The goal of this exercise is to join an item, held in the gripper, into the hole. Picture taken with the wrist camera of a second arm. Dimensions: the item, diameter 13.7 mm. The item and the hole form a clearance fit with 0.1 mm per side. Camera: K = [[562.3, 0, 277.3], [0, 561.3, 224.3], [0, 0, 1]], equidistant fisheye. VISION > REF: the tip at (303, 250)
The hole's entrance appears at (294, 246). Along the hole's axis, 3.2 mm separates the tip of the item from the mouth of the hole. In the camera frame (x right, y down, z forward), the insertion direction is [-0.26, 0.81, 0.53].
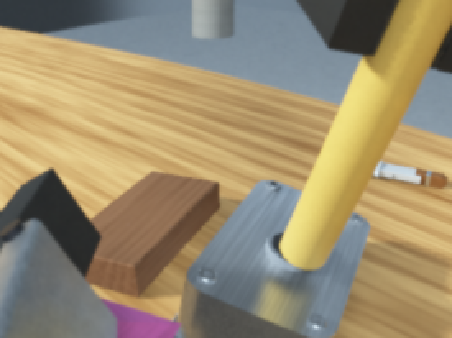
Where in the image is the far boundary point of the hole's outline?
(299, 234)
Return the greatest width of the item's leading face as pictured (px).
49 px
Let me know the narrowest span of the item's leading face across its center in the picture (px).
34 px
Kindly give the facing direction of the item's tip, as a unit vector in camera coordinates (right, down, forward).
[-0.28, 0.67, 0.69]
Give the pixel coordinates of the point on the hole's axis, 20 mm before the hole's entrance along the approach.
(315, 188)
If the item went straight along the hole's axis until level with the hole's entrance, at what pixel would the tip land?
(300, 259)
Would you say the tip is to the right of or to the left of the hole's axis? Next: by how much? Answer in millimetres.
Right, 2.8 mm
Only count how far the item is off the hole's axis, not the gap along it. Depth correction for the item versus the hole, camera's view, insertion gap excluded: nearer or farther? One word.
farther
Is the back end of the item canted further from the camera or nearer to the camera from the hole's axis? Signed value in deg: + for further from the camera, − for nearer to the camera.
-11.1
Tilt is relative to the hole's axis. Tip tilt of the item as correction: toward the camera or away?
As correction, the tip should be tilted 11.1° toward the camera.
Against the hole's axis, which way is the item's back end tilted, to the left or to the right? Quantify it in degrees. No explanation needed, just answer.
Right, 4.2°
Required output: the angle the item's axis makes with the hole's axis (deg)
11.9°
